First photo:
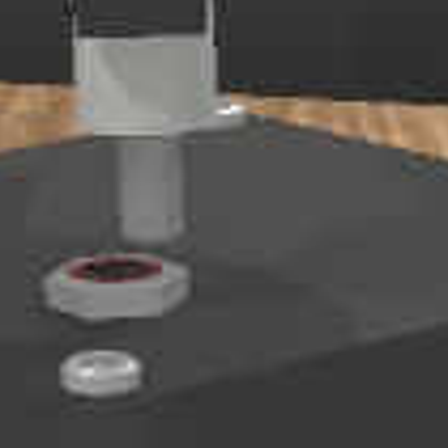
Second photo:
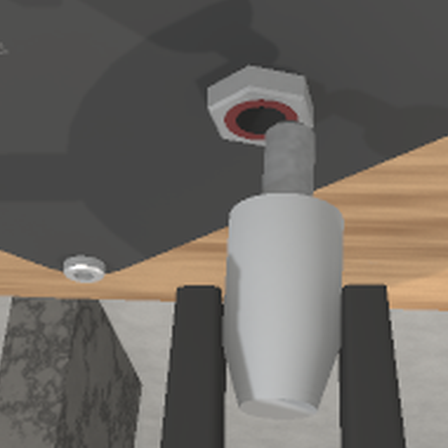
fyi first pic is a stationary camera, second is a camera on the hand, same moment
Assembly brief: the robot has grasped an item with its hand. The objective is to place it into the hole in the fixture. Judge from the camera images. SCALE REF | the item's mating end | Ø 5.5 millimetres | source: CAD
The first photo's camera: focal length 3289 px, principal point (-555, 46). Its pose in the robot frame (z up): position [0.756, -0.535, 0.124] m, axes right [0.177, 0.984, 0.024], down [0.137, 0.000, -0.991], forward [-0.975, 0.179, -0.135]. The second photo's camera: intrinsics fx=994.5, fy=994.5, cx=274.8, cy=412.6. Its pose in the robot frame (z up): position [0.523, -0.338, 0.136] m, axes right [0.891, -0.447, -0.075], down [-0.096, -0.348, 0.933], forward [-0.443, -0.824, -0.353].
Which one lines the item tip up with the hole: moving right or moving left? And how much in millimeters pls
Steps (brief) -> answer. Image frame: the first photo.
Leading end at (153, 242), hole at (115, 270)
Gap along the axis ≈ 3.5 mm
Pushed straight in, it lands at (155, 279)
Its miss has a component of 39.0 px right
Scale that way ≈ 11.14 px/mm
Offset = 39.0 / 11.14 = 3.5 mm
So: 3.5 mm left

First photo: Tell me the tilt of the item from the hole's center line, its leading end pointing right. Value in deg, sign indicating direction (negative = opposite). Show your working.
Leading end at (153, 242)
10 mm back along its center line: (148, 134)
If it were straight, that would be at (147, 135)
The difference has a component of 0.3 px right
At about 11.32 px/mm, that's 0.3 / 11.32 = 0.0 mm
Its back end leans asin(0.0 / 10) = 0° that way
So: 0

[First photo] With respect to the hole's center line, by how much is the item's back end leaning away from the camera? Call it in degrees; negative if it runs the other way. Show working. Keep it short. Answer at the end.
If it were straight, the item would be seen about 75° from end-on
It's seen about 78° from end-on
Its back end leans 78 - 75 = 3° farther from the camera, so its leading end points closer to the camera
So: 3
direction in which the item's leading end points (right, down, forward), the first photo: [0.08, 0.99, 0.14]
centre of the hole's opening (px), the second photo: (261, 120)
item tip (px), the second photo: (290, 129)
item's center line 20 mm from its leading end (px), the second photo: (283, 298)
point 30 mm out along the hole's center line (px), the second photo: (262, 367)
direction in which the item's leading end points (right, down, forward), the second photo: [0.04, -0.96, 0.26]
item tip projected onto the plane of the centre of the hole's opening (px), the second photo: (290, 101)

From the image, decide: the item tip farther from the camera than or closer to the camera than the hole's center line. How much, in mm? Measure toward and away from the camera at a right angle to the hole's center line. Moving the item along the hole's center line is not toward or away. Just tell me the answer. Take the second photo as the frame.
3.8 mm closer

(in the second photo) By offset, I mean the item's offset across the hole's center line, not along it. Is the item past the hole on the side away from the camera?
No
